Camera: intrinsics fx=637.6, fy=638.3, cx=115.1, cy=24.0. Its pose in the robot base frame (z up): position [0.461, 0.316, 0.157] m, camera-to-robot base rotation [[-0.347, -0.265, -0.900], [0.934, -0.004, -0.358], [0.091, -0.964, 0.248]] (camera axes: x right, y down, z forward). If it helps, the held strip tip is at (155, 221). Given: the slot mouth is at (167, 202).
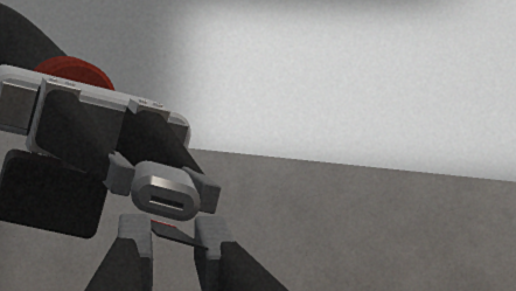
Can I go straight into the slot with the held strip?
Not yet. Swing the held strip's tail end 2 degrees to the left and 11 degrees toward the bottom of the picture, pivoting on its tip. Move the held strip 4.2 mm to the right. Then slide it straight in.

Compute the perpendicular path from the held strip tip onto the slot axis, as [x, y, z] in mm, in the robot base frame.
[-1.4, 4.0, 0.3]

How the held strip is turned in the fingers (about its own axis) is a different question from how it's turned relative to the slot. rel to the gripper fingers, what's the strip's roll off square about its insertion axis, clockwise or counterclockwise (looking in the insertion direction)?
clockwise

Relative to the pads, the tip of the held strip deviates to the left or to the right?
Left

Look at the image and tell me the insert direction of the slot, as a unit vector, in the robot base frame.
[-0.92, -0.34, 0.21]

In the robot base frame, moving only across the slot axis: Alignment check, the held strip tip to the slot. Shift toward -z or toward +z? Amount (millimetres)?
0.3 mm +z

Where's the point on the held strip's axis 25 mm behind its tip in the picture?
(164, 228)

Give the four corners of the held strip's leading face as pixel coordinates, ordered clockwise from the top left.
(139, 215), (172, 224), (171, 227), (138, 218)

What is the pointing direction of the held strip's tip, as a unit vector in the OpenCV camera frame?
[-0.02, 0.24, 0.97]

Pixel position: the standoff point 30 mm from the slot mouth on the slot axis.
(174, 231)

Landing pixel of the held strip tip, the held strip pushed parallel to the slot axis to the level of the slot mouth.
(152, 202)

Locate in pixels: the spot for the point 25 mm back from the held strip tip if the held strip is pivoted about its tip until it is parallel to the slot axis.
(160, 251)

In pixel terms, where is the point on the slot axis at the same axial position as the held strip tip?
(171, 221)
